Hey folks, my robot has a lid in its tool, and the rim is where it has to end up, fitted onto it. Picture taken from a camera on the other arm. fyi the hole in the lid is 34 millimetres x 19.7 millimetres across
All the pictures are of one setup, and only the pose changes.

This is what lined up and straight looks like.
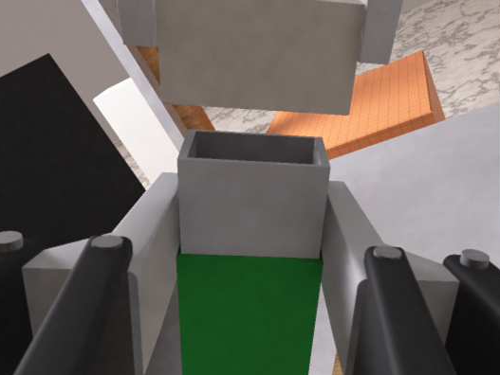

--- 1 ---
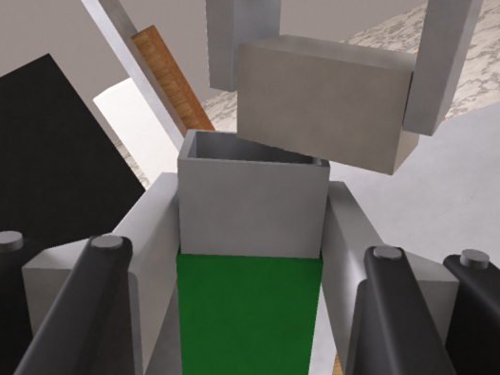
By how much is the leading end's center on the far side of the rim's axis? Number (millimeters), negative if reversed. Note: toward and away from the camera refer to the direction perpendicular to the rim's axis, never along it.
3
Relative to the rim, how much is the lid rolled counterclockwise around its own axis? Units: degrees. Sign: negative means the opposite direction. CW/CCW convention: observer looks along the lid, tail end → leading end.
-29
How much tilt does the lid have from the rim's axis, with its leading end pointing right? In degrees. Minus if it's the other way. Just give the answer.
0

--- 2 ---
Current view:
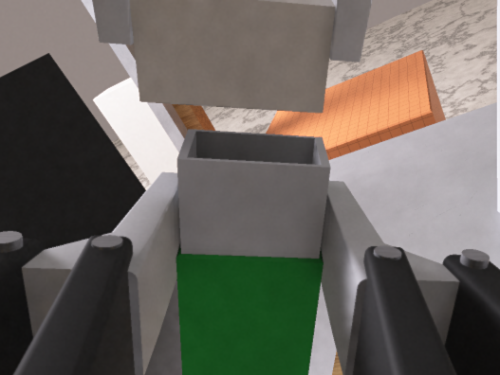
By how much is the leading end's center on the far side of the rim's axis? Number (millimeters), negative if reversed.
4
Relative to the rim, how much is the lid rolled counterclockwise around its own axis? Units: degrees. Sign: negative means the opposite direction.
0
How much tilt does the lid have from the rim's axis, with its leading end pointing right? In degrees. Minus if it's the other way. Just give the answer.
0

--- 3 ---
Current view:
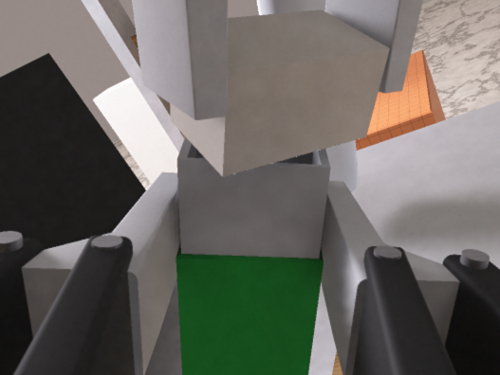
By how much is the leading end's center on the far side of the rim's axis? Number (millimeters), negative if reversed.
-3
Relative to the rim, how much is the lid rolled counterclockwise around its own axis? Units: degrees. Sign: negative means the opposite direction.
34
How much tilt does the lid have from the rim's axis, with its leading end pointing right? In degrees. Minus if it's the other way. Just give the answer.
-3

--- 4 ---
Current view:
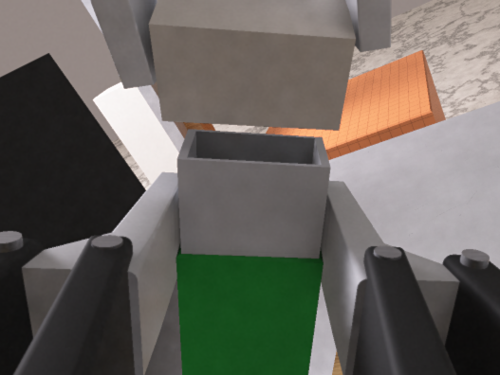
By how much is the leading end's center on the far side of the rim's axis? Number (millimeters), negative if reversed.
4
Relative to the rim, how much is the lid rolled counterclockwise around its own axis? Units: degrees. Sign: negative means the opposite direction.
0
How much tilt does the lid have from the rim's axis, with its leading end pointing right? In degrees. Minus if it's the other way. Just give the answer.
1
